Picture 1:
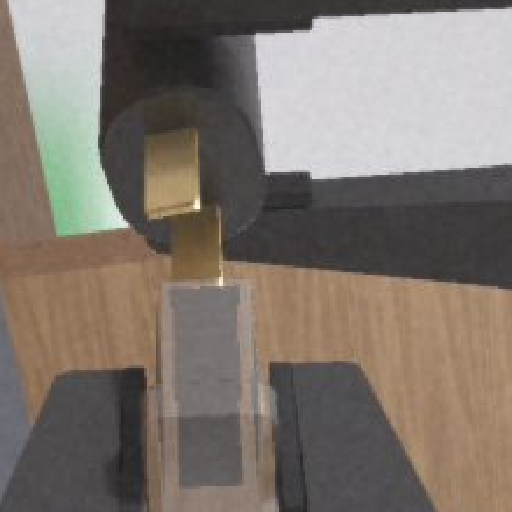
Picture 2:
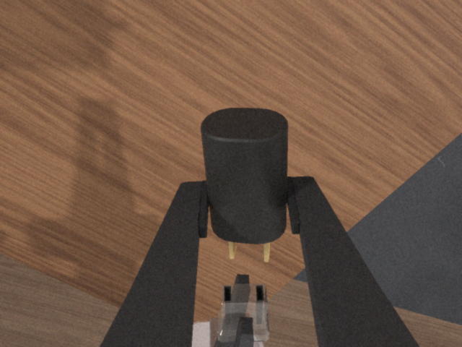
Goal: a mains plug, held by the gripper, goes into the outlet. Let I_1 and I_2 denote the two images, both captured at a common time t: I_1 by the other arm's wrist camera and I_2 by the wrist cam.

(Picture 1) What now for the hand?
Swing the mains plug's rear end 3° farther from the camera, pivoting on its tip. Roll it 12° counterclockwise, as seen from its rear end. Shift the mains plug 2.1 mm right and 2.2 mm closer to the camera. Then push it straight in.
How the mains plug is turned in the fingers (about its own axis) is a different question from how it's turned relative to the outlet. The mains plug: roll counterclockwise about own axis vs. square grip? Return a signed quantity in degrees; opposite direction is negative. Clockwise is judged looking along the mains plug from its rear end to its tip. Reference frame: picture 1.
-10
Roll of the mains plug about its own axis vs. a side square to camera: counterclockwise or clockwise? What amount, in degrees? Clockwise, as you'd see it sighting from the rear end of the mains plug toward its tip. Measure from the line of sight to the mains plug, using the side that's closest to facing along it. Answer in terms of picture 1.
Clockwise, 13°
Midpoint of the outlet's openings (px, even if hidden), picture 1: (206, 340)
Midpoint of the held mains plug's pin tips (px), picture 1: (185, 251)
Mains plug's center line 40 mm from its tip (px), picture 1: (181, 61)
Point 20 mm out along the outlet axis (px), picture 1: (202, 230)
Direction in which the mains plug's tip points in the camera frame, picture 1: [0.00, 0.71, -0.70]
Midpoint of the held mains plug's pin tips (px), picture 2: (250, 254)
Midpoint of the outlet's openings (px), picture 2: (243, 293)
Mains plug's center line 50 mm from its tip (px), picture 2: (244, 139)
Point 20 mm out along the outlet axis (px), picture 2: (244, 256)
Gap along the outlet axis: 18.8 mm
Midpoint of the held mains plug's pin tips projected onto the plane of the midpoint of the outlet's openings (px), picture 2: (249, 288)
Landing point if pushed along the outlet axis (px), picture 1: (187, 355)
